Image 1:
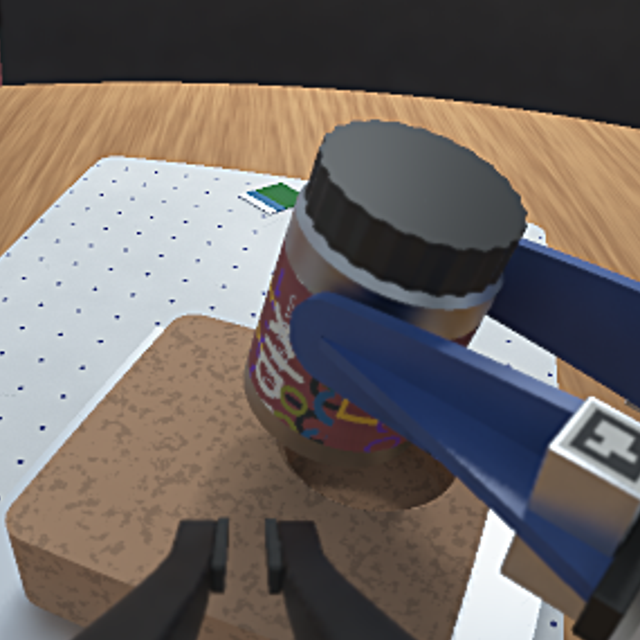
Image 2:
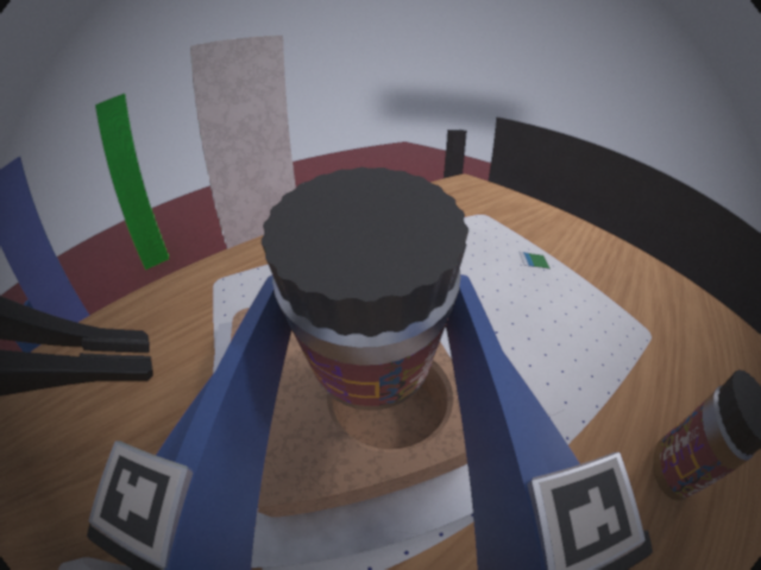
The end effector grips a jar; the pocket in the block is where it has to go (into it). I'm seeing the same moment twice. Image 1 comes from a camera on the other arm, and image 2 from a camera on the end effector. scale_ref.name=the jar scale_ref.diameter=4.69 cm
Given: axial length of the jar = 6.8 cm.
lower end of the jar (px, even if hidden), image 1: (331,397)
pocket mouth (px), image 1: (373,439)
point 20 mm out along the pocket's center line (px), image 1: (384,380)
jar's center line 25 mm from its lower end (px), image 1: (361,328)
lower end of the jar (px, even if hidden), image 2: (371,355)
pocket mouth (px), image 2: (390,393)
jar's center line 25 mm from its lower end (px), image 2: (369,322)
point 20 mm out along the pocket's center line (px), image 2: (391,365)
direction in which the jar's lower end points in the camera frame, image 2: [0.00, 0.63, 0.78]
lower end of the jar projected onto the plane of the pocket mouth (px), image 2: (371,373)
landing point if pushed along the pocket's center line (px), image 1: (326,435)
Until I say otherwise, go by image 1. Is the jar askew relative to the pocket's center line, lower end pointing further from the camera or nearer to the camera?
further
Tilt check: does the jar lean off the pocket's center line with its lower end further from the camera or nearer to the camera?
further
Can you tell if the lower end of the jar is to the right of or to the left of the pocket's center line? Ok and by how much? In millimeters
12.6 mm left
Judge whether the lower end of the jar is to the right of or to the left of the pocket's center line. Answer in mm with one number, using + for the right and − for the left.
-12.6
